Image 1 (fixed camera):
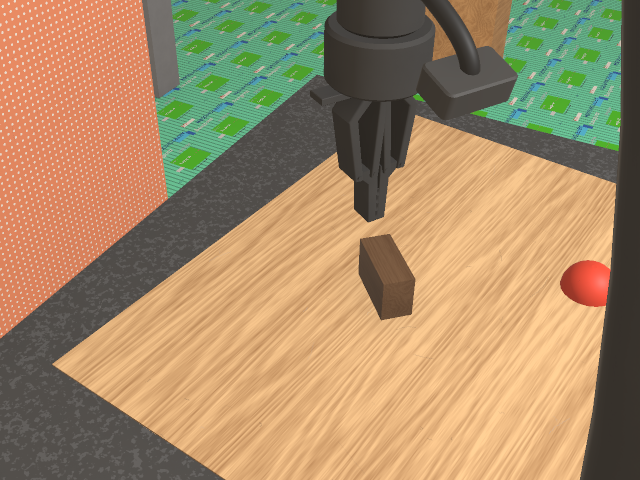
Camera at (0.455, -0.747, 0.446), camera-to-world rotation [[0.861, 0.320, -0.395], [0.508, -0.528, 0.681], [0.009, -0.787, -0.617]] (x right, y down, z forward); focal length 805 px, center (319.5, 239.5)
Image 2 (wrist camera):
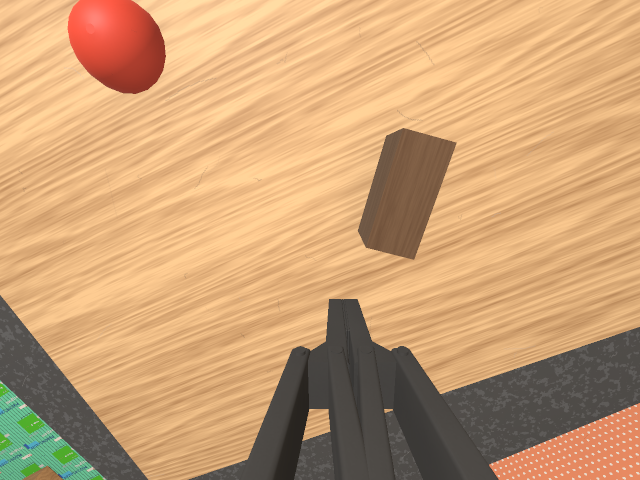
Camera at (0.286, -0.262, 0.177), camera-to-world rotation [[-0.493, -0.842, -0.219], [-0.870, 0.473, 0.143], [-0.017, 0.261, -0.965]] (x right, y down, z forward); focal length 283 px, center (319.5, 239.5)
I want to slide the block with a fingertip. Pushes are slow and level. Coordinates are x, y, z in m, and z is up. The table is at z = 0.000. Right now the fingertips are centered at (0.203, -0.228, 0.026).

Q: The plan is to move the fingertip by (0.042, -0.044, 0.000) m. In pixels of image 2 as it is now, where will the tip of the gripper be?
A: (378, 220)

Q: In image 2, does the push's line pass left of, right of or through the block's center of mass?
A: Left of it

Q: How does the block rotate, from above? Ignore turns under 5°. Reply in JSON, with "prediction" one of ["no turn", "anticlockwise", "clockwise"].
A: {"prediction": "clockwise"}

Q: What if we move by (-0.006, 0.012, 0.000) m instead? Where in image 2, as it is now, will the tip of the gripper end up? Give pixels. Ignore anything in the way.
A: (329, 332)

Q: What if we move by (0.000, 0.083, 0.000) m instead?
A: (228, 373)
